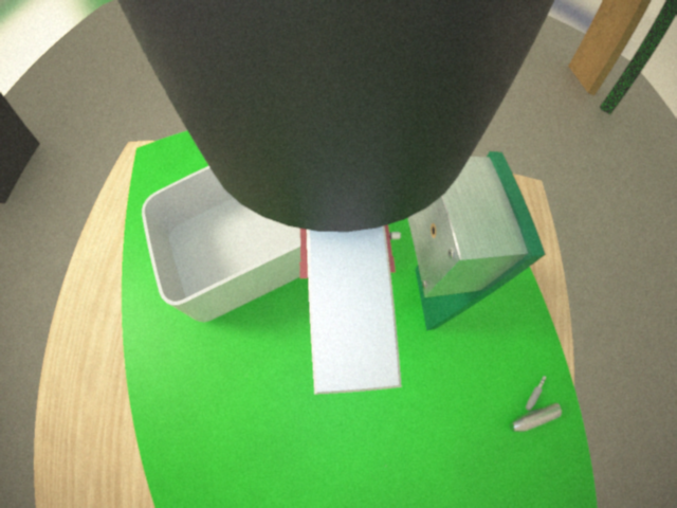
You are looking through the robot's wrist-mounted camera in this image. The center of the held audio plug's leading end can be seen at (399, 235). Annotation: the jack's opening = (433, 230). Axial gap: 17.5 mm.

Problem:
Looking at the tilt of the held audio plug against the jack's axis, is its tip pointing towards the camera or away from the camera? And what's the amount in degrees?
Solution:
Can't tell exactly from this view: somewhere between 10.0° towards and 28.0° away. I'd look again from closer, or from another side.
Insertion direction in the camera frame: [0.99, -0.08, 0.07]
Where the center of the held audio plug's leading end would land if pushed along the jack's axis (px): (434, 233)
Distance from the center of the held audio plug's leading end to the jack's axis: 2 mm
